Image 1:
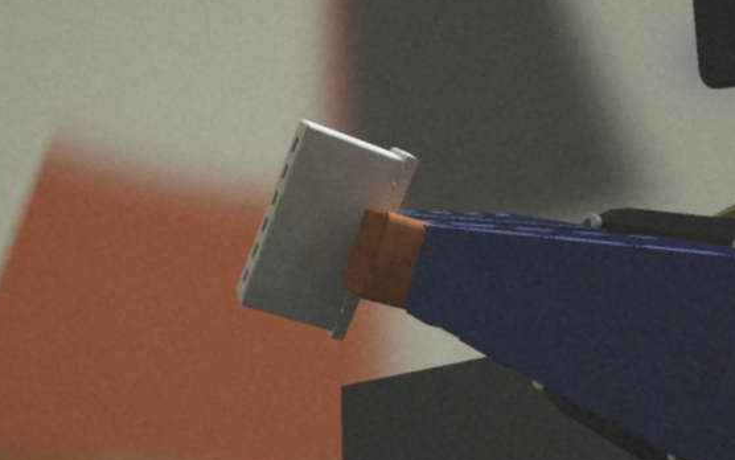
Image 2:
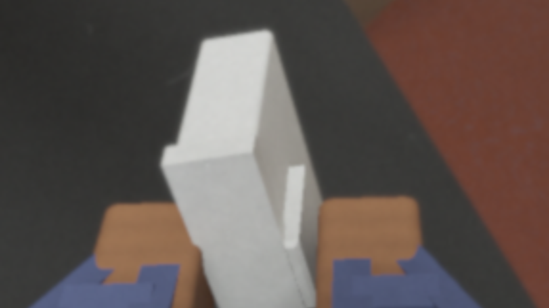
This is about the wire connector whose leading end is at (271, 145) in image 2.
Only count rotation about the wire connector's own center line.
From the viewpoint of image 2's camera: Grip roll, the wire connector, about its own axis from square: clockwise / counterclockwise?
Counterclockwise
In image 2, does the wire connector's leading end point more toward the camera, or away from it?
Away
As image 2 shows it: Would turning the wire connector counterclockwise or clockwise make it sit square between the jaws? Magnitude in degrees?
Clockwise, 11 deg
